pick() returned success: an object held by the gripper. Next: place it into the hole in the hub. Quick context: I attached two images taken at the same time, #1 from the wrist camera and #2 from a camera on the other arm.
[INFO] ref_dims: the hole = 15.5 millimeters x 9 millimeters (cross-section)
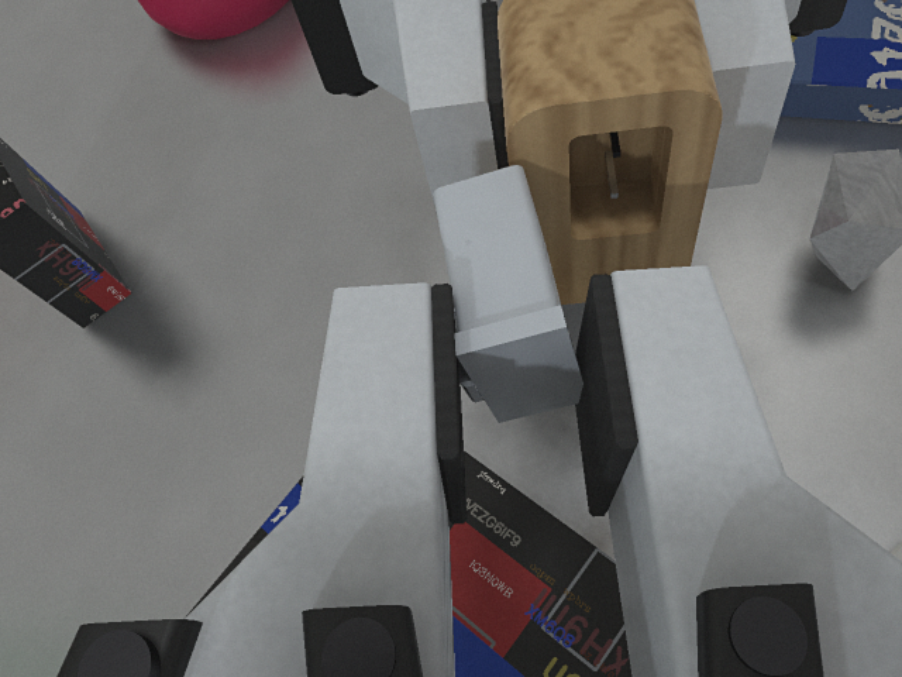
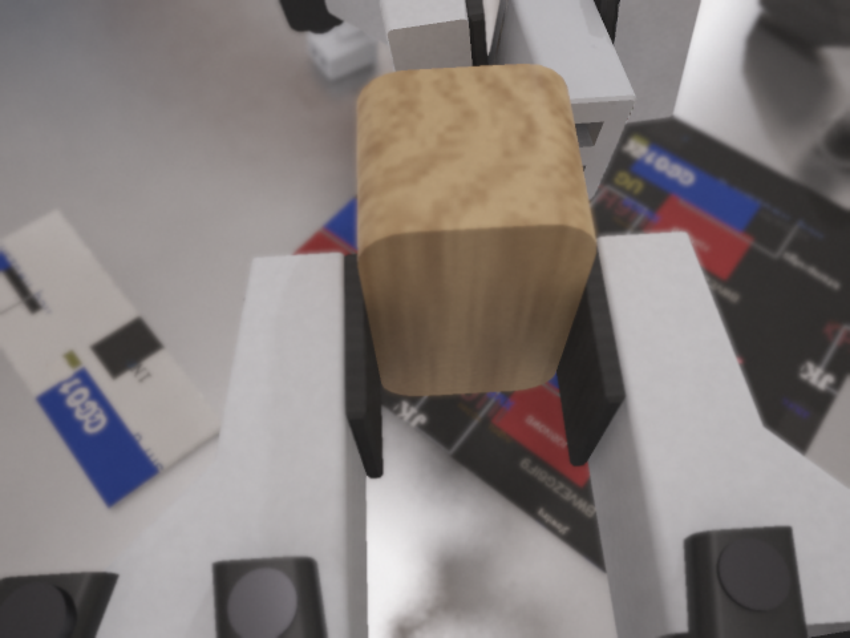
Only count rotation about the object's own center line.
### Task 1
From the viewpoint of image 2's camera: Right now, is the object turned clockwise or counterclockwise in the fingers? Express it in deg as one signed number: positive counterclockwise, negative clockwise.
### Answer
-12
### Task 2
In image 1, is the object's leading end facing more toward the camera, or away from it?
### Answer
Away
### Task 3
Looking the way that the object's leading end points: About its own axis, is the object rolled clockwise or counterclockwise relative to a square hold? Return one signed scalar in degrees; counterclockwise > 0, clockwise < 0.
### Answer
12
